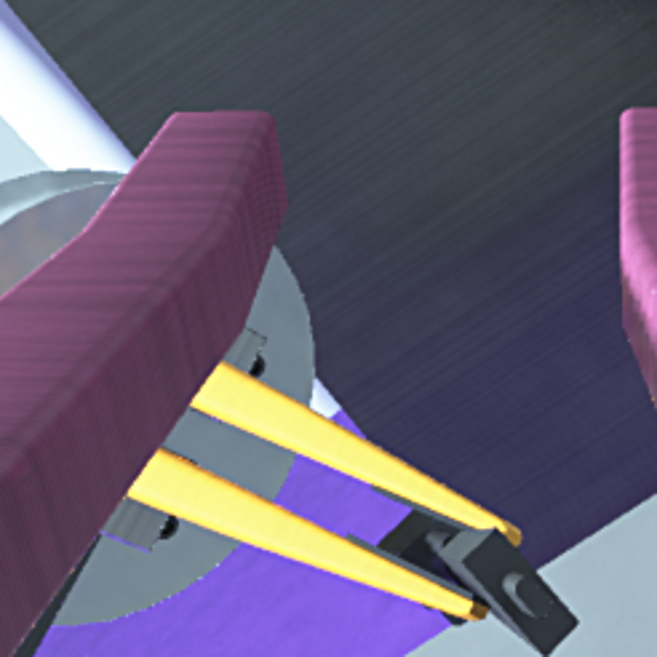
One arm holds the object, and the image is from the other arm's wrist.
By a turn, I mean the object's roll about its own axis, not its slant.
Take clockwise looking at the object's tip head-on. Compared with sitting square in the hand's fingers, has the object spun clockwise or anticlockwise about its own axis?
Clockwise

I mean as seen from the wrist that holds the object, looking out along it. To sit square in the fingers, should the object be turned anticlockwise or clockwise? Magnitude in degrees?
21° clockwise

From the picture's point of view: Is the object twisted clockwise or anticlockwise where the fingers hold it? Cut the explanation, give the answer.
Clockwise

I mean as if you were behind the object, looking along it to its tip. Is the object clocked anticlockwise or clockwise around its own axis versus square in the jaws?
Anticlockwise
